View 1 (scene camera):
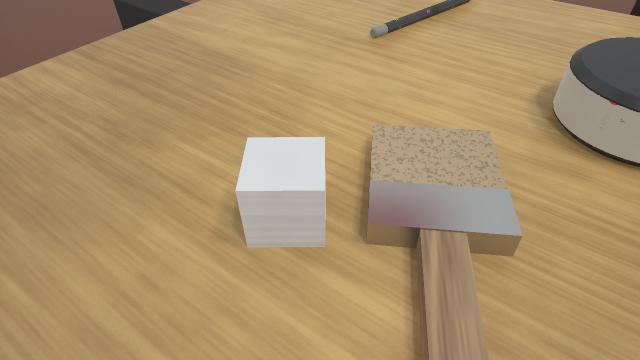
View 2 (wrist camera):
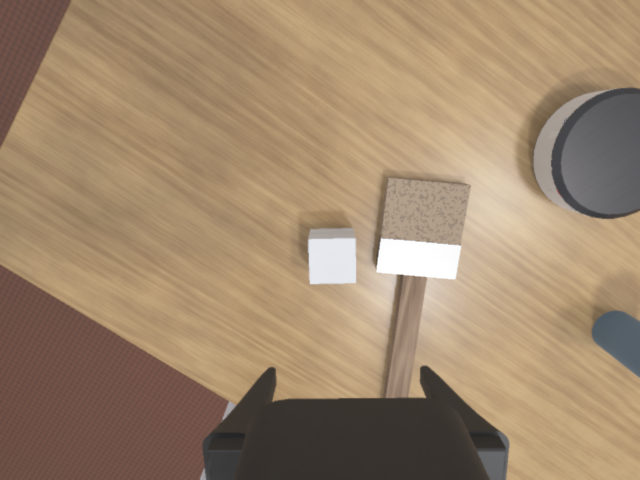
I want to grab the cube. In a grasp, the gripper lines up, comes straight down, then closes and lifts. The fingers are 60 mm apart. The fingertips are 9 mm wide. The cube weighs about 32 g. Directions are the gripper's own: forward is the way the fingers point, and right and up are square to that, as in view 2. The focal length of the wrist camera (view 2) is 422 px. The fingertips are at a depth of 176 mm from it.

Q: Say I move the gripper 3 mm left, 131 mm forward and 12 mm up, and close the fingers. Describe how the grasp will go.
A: It's held firmly, and lifts cleanly.

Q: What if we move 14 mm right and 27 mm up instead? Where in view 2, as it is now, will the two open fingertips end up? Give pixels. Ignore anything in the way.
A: (306, 316) and (456, 314)

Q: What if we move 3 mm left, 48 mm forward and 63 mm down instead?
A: (287, 427) and (393, 426)

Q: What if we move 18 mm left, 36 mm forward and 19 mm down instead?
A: (251, 370) and (368, 368)

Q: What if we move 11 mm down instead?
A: (277, 399) and (419, 398)

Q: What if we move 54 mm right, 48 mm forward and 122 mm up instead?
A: (394, 78) and (527, 74)

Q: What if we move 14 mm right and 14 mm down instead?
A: (310, 405) and (451, 404)

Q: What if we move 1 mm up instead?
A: (276, 373) and (419, 372)
